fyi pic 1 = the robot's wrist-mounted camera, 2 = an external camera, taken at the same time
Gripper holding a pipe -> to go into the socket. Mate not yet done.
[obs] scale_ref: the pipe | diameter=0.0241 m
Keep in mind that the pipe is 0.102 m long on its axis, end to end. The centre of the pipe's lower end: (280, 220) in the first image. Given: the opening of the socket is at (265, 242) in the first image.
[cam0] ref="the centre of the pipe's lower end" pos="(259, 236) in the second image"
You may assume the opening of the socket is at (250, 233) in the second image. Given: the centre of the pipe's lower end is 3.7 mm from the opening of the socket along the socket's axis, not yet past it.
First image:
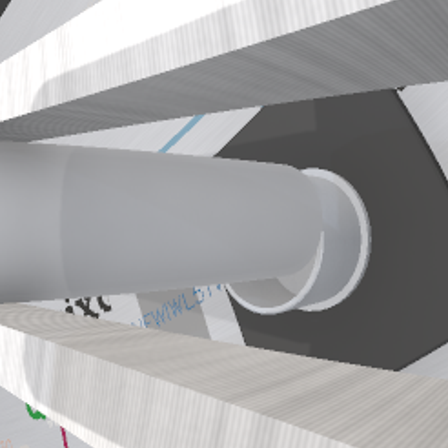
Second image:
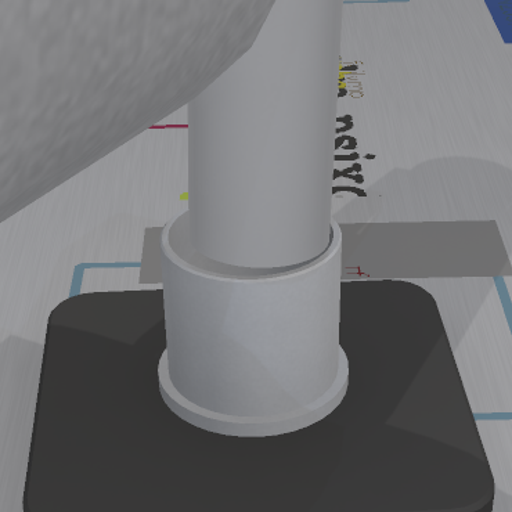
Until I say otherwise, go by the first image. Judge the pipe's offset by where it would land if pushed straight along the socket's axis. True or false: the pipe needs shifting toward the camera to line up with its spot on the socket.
False
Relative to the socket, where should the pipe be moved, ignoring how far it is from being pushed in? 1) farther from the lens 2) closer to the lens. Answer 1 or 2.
1
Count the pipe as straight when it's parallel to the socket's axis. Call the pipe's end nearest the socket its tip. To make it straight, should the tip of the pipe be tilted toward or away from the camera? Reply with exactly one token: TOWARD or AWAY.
AWAY
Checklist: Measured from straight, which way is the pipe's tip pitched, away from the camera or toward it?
The tip is pitched 4° toward the camera.
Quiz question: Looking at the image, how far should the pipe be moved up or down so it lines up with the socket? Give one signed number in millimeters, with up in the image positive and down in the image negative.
-5 mm
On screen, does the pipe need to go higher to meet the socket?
No
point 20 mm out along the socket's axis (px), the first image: (224, 245)
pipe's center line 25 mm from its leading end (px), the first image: (219, 221)
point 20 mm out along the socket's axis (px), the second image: (248, 128)
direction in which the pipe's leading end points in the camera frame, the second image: [-0.02, 0.84, 0.54]
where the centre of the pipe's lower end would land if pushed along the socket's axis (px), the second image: (259, 255)
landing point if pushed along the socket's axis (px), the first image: (286, 220)
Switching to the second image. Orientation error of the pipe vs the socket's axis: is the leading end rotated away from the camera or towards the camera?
towards
